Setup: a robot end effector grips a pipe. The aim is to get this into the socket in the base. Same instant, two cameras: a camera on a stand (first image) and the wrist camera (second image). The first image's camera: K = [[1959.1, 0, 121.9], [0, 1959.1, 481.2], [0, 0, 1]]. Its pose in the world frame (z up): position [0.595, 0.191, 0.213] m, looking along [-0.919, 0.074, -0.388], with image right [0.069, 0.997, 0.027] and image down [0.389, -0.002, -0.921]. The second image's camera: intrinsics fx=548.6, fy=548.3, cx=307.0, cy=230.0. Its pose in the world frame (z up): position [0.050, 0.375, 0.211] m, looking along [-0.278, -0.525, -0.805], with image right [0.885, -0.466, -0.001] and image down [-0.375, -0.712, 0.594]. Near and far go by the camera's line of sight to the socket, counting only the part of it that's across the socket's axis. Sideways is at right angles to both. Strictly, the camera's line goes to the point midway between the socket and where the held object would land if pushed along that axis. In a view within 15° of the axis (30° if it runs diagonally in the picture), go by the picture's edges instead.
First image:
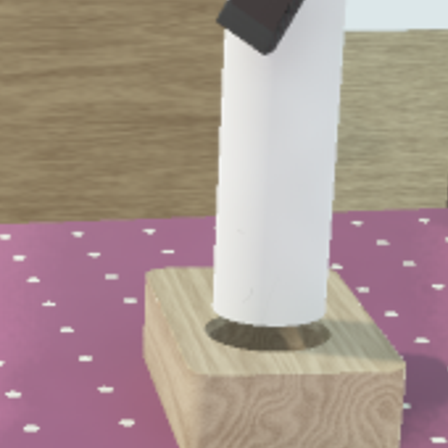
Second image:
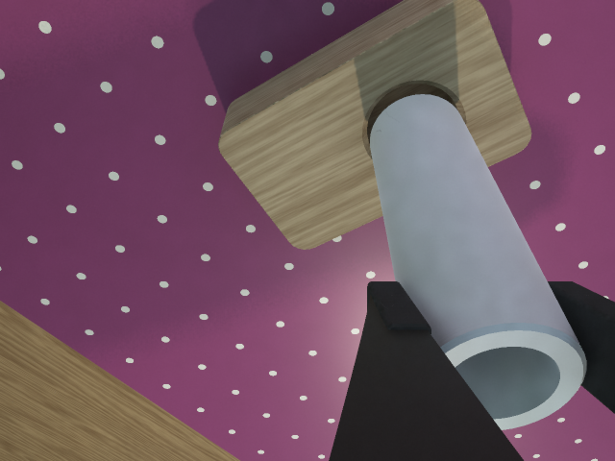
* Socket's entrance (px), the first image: (267, 331)
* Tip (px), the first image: (268, 308)
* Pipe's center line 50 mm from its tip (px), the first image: (278, 142)
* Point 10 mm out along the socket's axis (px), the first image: (269, 299)
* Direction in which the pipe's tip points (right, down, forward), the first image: [-0.03, 0.92, 0.39]
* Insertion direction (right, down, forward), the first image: [-0.03, 0.92, 0.39]
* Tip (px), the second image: (416, 139)
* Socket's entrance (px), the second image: (413, 130)
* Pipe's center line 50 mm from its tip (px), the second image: (444, 220)
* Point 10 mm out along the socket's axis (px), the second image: (418, 142)
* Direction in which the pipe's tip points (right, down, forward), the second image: [0.00, -0.60, 0.80]
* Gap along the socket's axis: 7.1 mm
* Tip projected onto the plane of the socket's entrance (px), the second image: (413, 130)
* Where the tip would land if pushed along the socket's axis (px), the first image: (267, 331)
